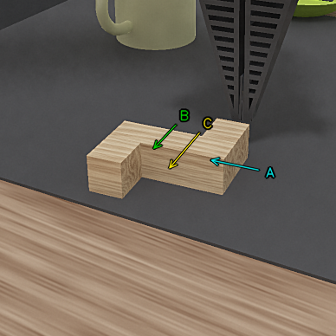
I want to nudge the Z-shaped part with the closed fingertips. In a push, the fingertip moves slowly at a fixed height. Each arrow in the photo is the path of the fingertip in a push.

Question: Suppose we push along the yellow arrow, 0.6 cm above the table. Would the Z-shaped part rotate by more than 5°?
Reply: No.
